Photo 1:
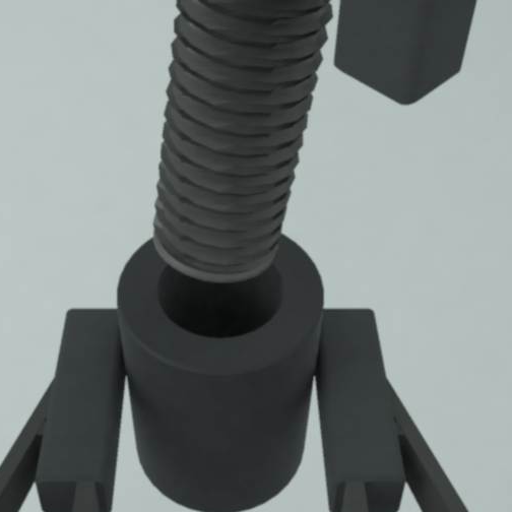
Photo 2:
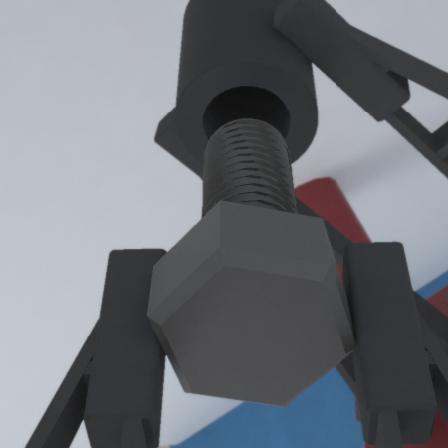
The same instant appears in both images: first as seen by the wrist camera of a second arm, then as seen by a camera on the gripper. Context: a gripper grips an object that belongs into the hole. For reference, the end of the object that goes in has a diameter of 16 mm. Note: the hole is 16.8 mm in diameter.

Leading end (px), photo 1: [214, 243]
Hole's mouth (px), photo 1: [220, 288]
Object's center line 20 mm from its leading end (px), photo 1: [238, 102]
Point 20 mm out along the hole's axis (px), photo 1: [220, 174]
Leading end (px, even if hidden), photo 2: [247, 156]
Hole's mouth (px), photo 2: [246, 122]
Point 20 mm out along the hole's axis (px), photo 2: [247, 189]
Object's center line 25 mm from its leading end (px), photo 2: [250, 228]
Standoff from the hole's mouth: 9 mm
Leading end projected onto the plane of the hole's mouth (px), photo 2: [246, 126]
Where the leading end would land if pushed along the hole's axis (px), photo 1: [215, 291]
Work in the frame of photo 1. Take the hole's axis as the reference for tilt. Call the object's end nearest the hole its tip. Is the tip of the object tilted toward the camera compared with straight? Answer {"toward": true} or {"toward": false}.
{"toward": true}
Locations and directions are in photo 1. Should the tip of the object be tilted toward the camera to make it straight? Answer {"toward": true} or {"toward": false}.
{"toward": false}
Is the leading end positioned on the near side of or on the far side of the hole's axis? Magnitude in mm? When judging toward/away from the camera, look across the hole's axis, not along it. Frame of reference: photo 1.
1 mm to the near side
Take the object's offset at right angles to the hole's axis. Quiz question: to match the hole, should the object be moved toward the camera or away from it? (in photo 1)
Away from it
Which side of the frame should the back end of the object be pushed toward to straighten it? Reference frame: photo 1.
Left
